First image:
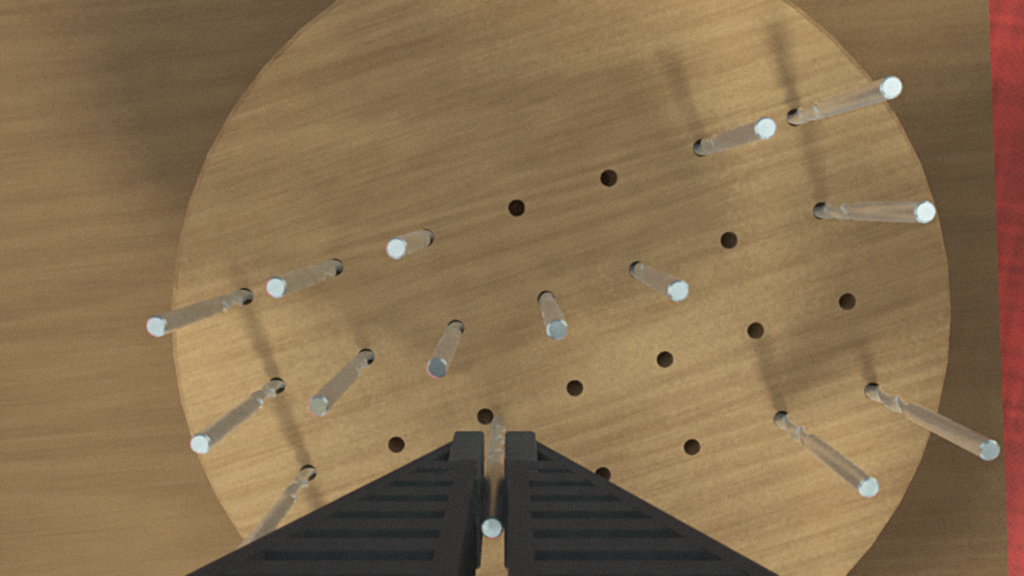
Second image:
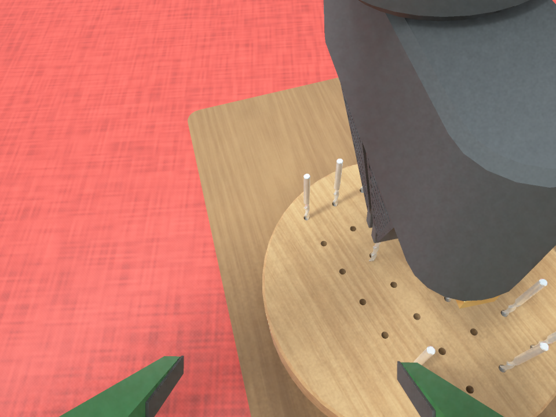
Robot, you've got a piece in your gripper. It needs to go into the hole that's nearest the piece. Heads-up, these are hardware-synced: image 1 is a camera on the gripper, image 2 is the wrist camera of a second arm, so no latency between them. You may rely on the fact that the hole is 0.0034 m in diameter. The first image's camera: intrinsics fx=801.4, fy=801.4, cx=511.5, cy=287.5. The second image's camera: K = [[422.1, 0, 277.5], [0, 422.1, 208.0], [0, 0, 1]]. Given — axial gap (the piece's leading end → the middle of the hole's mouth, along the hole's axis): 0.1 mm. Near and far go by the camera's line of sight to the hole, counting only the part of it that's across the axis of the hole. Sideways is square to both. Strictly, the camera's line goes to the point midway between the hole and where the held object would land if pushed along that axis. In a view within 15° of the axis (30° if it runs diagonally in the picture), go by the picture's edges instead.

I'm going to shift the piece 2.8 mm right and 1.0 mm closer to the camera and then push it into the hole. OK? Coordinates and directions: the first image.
Not yet. That move goes the wrong way. Shift the piece 2.8 mm left and 1.0 mm closer to the camera. Then slide it straight in.
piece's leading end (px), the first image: [498, 422]
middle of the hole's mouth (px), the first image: [485, 416]
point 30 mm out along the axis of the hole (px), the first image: [479, 463]
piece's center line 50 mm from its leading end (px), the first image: [492, 518]
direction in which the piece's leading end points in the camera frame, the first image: [0.00, -0.10, 0.99]
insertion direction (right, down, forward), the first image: [0.00, -0.10, 0.99]
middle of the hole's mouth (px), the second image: [372, 255]
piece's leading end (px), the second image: [371, 260]
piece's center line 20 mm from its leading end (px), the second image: [377, 243]
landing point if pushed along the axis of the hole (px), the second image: [371, 260]
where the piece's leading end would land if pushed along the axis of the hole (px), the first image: [498, 422]
